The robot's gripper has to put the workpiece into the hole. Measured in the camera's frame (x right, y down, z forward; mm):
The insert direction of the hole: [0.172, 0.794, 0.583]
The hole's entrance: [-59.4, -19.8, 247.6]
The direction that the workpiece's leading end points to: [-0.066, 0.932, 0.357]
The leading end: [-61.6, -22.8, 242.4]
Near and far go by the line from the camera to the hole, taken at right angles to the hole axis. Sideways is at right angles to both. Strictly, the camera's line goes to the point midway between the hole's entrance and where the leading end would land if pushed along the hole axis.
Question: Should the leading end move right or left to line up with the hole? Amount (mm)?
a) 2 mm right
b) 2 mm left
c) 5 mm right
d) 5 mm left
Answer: a
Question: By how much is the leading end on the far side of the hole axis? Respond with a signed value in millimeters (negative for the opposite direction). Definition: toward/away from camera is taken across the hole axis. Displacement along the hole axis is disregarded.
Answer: -2
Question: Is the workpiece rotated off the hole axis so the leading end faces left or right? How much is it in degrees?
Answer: 18.0 deg left
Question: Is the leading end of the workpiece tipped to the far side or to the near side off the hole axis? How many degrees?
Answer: 9.8 deg to the near side
